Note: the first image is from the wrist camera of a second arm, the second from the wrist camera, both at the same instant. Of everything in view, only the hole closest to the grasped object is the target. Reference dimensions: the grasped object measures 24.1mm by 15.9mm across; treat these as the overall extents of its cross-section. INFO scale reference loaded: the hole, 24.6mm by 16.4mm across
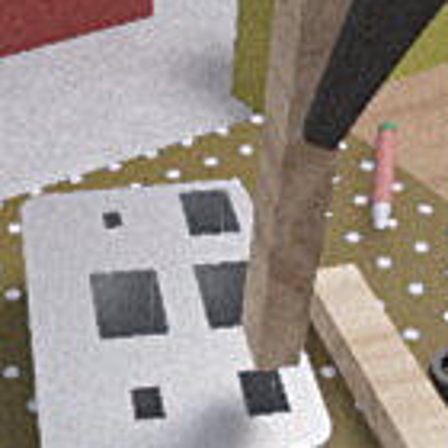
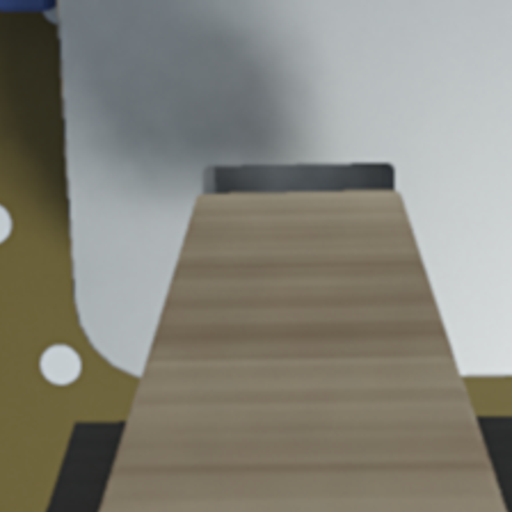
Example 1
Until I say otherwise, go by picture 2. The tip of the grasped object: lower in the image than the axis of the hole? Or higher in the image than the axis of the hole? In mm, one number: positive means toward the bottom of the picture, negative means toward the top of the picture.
-0.1
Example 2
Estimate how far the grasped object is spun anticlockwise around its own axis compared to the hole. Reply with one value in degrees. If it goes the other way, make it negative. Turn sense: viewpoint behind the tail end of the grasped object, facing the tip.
0.0
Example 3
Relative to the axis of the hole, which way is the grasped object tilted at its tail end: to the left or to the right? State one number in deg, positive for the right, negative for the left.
0.0
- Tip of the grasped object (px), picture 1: x=270, y=345
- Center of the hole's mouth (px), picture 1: x=264, y=391
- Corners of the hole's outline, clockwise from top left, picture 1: x=235, y=370, x=278, y=366, x=293, y=412, x=248, y=417
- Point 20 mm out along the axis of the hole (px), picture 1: x=270, y=347
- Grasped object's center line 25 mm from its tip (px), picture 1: x=279, y=282
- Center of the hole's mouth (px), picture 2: x=298, y=229
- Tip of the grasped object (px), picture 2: x=299, y=260
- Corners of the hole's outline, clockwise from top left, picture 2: x=201, y=165, x=395, y=161, x=393, y=290, x=205, y=293
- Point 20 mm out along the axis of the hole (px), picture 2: x=298, y=259
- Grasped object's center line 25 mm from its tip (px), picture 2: x=299, y=308
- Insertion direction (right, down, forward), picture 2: [0.04, -0.39, 0.92]
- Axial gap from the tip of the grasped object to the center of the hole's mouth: 21.0 mm
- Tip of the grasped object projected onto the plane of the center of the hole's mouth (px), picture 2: x=298, y=228
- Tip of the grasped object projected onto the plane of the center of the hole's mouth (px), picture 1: x=263, y=391
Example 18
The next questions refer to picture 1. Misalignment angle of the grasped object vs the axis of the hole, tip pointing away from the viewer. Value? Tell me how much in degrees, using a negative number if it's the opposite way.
-0.1
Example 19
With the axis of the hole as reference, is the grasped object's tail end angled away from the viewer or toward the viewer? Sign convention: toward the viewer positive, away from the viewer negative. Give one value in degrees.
-0.1
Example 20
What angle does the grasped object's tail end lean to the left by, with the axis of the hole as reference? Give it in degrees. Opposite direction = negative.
-0.2
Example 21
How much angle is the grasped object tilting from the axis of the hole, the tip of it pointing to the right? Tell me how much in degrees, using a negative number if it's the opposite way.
-0.2
